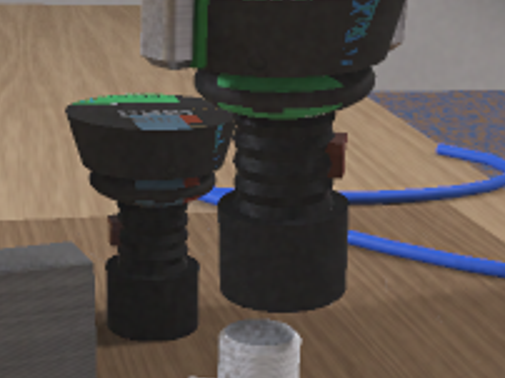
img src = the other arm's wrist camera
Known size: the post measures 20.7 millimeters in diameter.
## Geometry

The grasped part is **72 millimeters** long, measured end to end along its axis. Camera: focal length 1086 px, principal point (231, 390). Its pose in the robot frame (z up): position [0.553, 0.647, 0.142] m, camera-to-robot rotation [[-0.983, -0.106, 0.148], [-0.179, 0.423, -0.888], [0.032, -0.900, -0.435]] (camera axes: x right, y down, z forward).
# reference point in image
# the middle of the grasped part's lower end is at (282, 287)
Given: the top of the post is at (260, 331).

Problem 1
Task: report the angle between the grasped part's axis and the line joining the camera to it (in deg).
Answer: 66.6°
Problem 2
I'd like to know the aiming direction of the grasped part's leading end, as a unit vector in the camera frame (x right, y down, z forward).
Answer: [0.02, 0.88, 0.48]
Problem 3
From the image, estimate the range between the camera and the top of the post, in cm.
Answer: 27.4 cm
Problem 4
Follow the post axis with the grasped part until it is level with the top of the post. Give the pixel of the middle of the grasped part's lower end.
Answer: (280, 330)
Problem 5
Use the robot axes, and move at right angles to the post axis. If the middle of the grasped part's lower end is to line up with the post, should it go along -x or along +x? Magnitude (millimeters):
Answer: +x, 5 mm
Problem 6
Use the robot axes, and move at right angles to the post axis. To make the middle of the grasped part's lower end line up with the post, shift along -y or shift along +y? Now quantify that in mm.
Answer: +y, 2 mm
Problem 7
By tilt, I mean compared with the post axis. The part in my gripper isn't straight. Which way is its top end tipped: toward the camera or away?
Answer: Toward the camera.
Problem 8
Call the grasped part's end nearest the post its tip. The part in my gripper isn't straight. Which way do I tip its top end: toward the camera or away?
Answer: Away from the camera.
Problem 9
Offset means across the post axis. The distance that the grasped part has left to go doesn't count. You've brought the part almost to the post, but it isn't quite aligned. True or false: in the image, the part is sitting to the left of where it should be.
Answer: False
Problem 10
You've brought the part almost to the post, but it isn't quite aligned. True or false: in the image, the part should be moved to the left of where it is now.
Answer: True
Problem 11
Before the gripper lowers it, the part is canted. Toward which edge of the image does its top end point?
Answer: Left
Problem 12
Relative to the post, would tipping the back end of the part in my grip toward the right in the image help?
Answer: Yes
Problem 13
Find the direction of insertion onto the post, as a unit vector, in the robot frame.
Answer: [0.00, 0.00, -1.00]
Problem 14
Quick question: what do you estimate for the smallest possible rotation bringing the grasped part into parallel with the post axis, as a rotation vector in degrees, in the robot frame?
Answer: [3, -2, 0]
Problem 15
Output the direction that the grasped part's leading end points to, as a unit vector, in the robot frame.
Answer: [-0.04, -0.06, -1.00]
